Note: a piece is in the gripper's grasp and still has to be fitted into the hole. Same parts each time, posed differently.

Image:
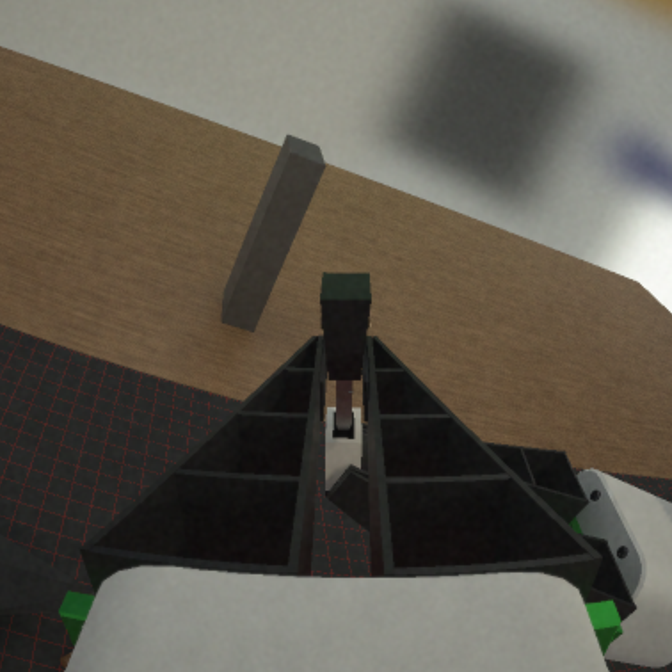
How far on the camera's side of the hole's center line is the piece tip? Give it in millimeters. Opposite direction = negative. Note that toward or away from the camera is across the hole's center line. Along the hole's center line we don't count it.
0.0

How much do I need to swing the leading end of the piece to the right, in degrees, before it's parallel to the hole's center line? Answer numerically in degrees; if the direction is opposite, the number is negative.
0

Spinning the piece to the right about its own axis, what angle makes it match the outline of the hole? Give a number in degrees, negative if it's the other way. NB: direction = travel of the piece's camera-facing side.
0

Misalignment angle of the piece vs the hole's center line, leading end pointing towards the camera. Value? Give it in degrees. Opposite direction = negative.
0
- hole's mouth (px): (343, 424)
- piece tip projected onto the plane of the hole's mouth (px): (343, 424)
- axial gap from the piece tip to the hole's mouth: 1.8 mm

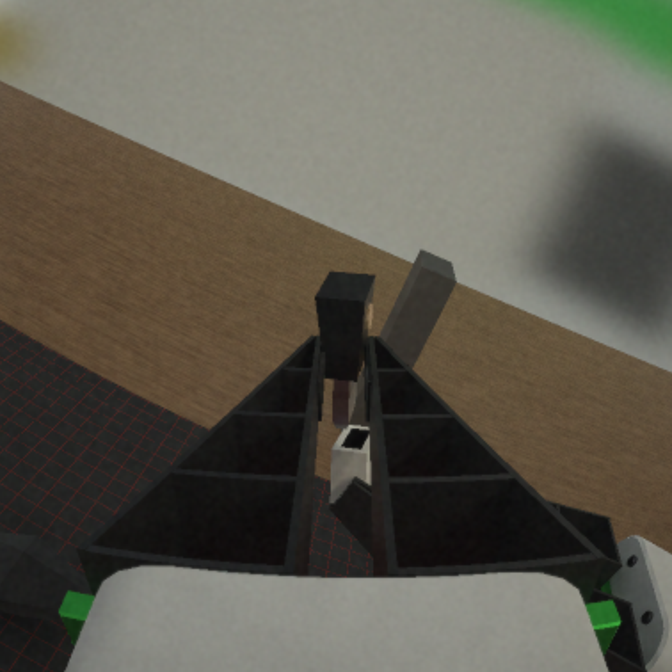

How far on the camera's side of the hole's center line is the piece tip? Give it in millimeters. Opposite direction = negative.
0.6

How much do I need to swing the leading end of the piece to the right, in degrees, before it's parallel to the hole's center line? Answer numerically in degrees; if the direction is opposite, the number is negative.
-1

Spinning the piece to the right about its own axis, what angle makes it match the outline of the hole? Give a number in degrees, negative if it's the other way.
-3

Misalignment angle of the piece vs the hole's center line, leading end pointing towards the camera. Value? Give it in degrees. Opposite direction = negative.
-11
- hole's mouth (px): (356, 438)
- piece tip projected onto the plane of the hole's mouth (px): (343, 438)
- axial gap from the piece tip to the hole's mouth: 6.8 mm

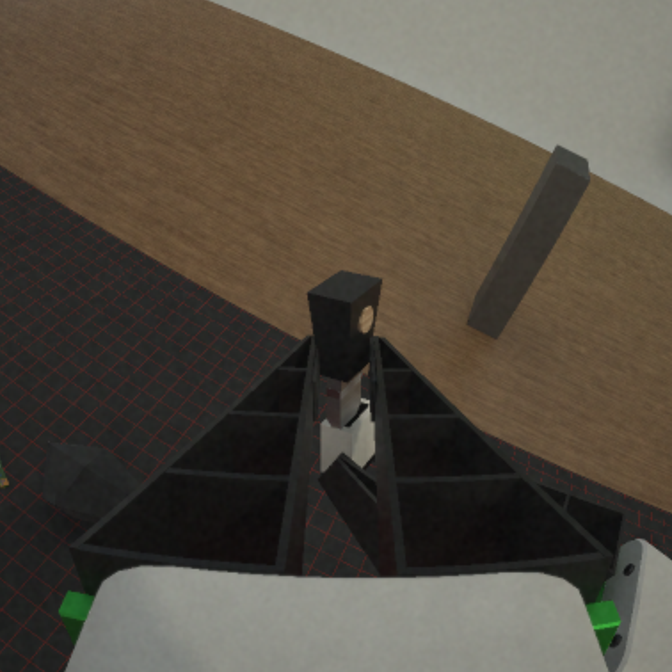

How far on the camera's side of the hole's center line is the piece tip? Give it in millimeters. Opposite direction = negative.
4.6

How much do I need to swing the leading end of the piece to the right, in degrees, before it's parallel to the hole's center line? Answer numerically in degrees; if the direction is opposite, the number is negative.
0

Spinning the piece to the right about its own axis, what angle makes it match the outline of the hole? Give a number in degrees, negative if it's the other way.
1

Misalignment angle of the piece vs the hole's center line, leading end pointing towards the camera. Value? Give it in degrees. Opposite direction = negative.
0
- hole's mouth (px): (350, 413)
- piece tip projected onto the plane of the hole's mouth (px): (343, 421)
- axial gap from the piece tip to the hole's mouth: 0.4 mm

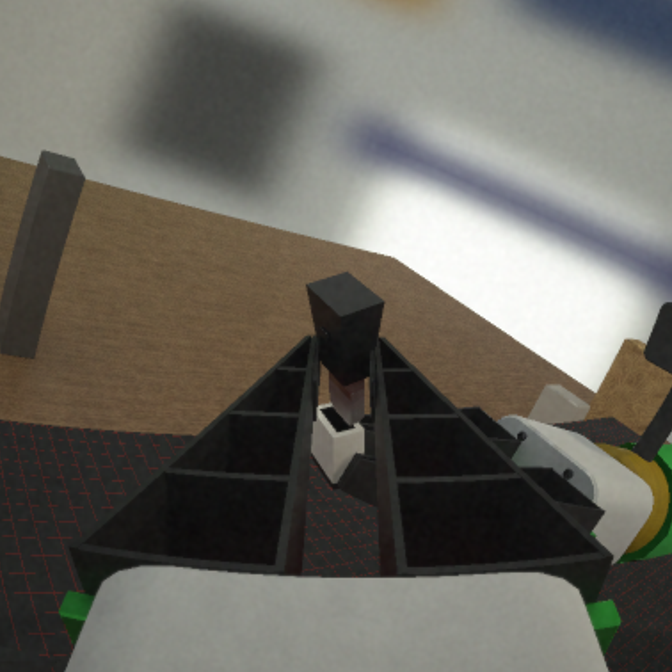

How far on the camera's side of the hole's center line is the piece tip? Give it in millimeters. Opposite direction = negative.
7.6

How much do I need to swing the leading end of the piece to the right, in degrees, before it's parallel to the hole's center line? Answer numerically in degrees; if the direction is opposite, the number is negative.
-2

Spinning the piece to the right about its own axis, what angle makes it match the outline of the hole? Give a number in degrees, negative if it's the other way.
-7

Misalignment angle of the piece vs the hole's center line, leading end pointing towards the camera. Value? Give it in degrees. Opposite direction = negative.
-8
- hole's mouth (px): (337, 418)
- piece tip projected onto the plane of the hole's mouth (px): (346, 431)
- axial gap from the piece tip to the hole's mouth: 6.6 mm
